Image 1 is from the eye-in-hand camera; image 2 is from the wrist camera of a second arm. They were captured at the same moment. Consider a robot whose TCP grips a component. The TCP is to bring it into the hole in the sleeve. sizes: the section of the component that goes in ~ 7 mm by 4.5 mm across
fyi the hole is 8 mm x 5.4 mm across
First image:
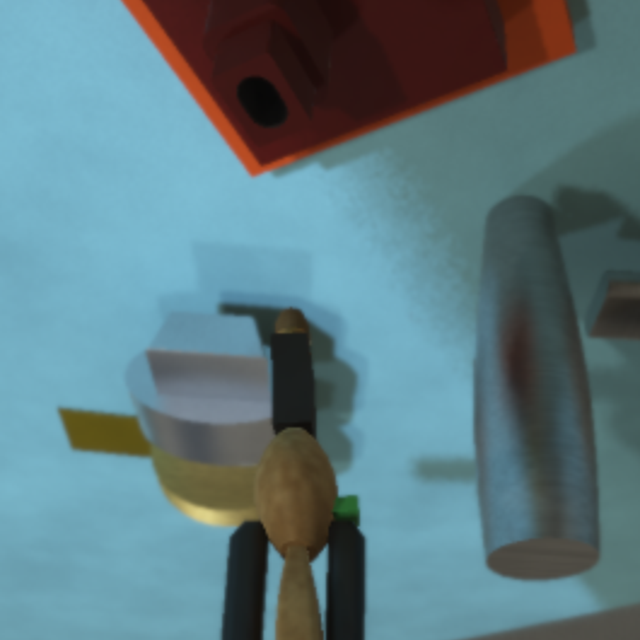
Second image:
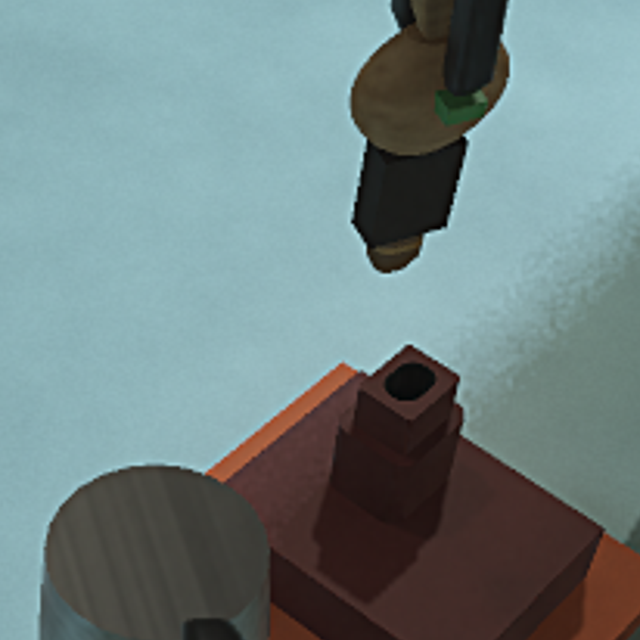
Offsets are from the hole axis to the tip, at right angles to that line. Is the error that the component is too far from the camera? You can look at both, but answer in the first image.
Yes
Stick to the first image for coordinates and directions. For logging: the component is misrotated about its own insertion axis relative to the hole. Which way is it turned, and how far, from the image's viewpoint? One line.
clockwise 24 degrees
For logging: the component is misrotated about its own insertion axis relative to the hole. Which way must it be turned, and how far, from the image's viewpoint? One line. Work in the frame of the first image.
counterclockwise 24 degrees
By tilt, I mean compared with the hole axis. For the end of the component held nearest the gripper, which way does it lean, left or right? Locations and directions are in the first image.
right
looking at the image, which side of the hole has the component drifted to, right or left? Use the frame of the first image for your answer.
right
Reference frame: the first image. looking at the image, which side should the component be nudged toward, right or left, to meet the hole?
left
